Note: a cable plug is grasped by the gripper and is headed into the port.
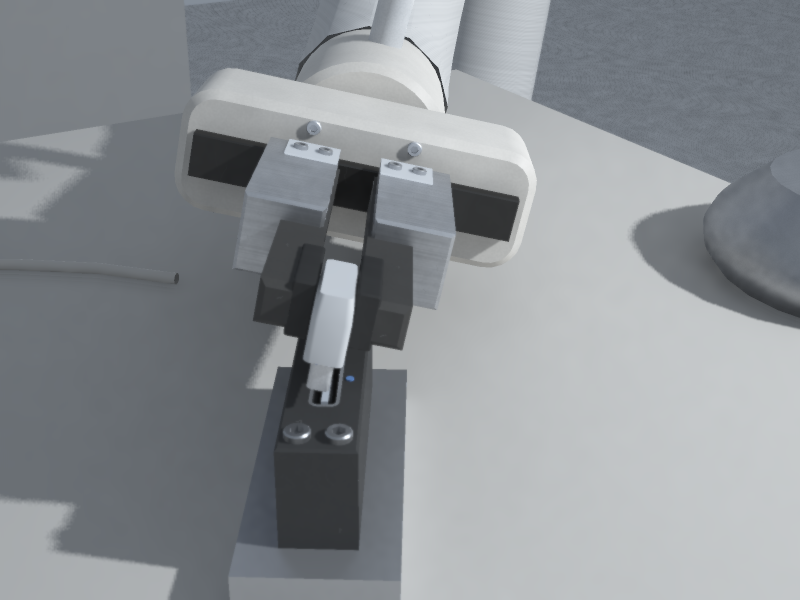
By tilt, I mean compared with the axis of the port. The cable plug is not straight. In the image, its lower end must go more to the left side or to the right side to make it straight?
right
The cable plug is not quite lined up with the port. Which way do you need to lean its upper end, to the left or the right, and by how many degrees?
To the left, 11°
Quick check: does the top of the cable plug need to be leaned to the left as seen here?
Yes.
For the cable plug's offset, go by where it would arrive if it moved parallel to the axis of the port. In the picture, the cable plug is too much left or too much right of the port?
Too much left
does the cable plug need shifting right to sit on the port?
yes
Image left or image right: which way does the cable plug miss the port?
Image left
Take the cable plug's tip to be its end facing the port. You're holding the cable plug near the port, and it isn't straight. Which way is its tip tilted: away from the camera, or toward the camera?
toward
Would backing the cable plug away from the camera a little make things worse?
No
